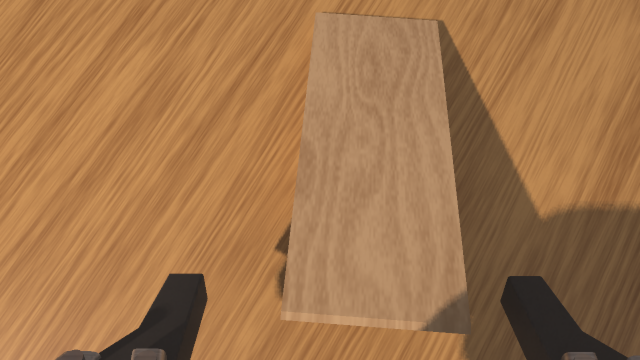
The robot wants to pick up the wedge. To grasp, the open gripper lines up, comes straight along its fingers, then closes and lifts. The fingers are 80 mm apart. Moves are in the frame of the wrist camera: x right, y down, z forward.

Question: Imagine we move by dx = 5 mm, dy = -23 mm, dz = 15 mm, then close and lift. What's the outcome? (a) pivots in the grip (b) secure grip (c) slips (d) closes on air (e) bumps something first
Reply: b
